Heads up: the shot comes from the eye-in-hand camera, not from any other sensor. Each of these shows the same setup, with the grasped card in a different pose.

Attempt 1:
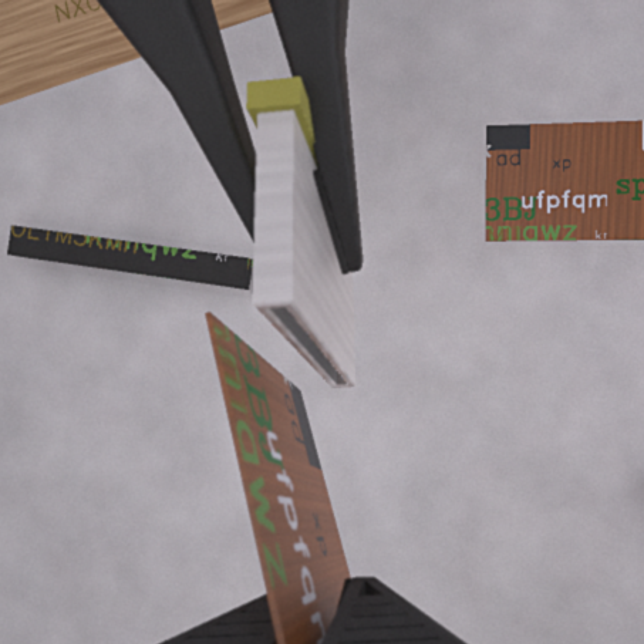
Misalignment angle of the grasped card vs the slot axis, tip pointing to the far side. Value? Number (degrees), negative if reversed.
5
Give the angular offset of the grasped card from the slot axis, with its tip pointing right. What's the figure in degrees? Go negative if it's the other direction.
-14
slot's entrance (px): (316, 356)

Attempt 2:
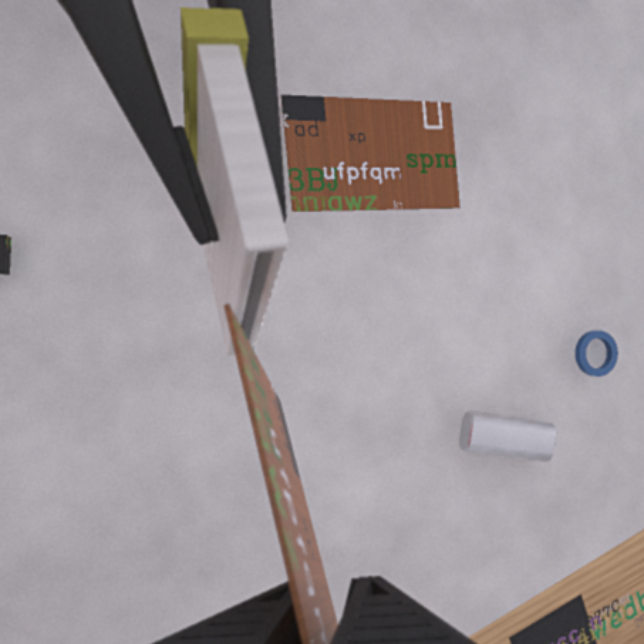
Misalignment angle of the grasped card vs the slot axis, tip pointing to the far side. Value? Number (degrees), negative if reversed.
10
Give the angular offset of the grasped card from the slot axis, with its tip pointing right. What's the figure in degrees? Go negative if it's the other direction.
-1
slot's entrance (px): (251, 313)

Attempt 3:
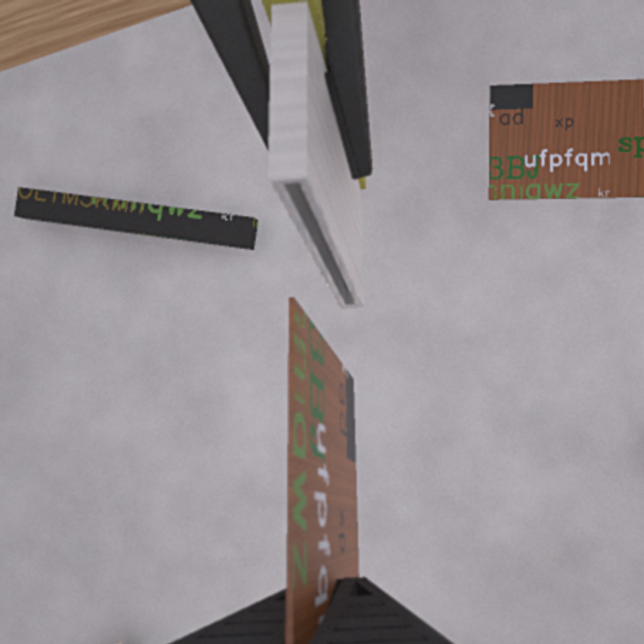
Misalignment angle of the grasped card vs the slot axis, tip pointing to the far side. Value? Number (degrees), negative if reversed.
0
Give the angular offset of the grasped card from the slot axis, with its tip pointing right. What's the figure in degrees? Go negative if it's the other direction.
0
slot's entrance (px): (327, 259)

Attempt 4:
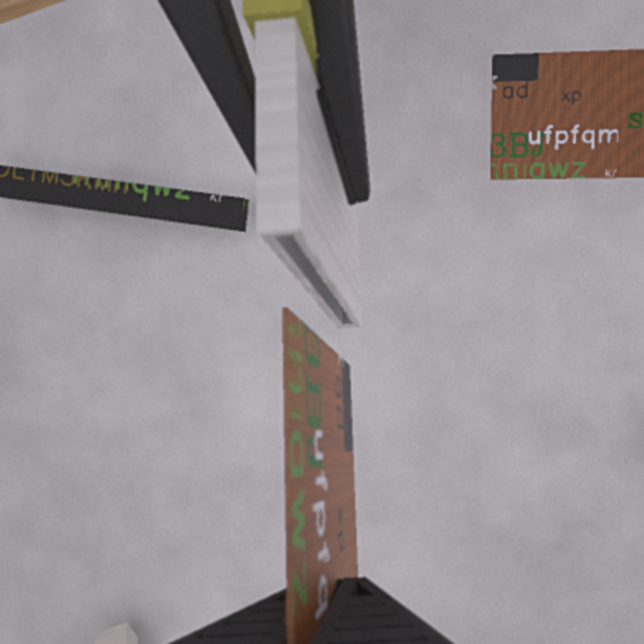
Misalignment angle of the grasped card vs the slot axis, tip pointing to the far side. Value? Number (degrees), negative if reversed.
-1
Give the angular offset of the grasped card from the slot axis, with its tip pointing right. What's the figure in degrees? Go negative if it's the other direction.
0
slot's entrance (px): (323, 292)

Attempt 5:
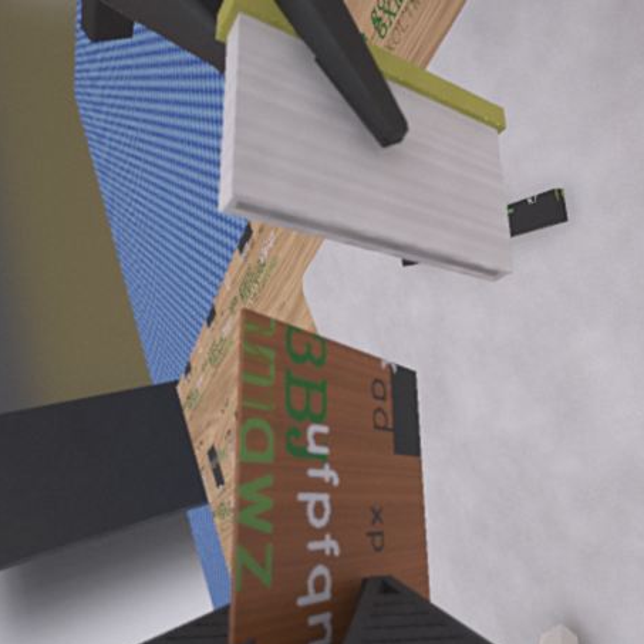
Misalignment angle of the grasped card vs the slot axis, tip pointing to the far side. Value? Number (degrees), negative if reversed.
-1
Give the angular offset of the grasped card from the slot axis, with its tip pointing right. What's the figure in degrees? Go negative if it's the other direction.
0
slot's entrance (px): (386, 246)

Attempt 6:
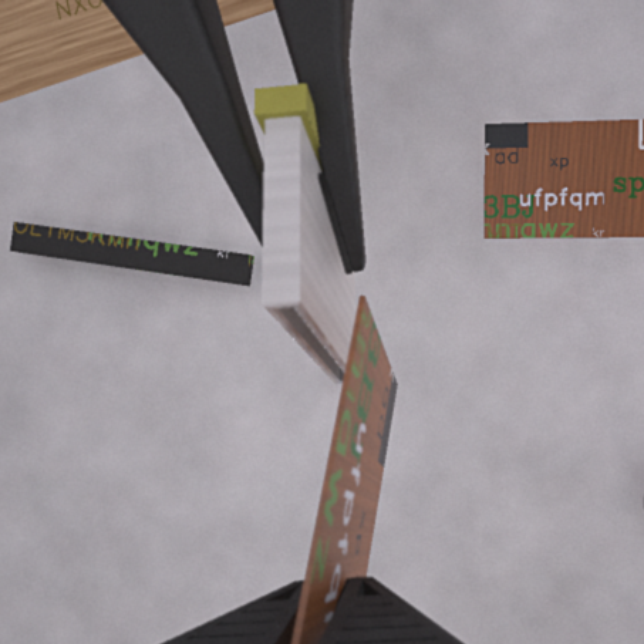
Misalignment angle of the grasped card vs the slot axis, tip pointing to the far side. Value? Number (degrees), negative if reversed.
0
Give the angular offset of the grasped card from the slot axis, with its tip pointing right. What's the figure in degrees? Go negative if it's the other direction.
12
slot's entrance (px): (321, 353)

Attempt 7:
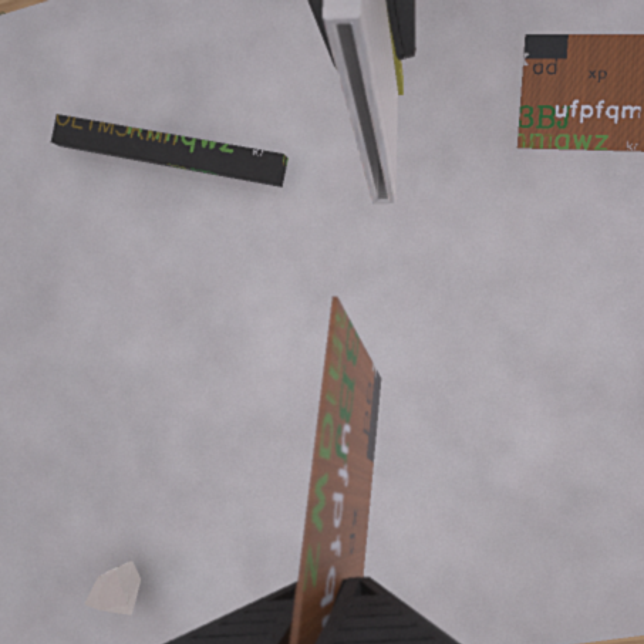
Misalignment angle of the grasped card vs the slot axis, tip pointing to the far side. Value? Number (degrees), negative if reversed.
-1
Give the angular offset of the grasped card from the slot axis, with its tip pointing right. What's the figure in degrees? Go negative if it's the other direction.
4
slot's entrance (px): (367, 132)

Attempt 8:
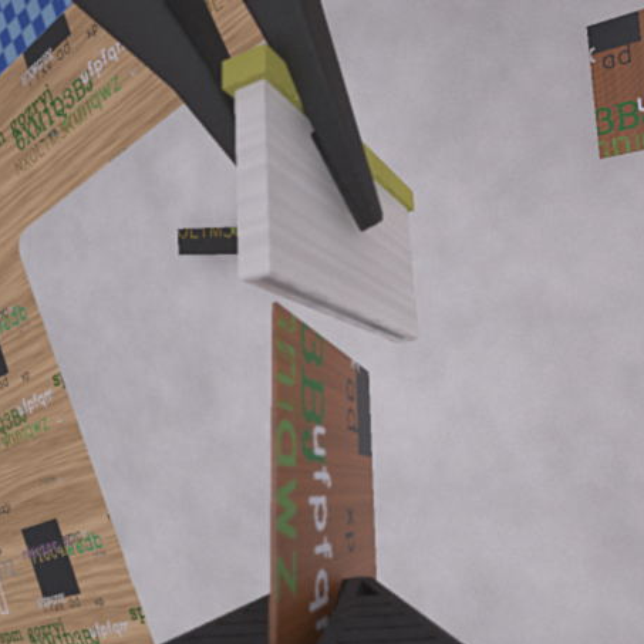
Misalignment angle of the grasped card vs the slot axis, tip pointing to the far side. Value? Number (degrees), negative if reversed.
1
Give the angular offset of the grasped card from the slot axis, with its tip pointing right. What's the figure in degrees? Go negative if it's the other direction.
2
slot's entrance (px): (348, 316)
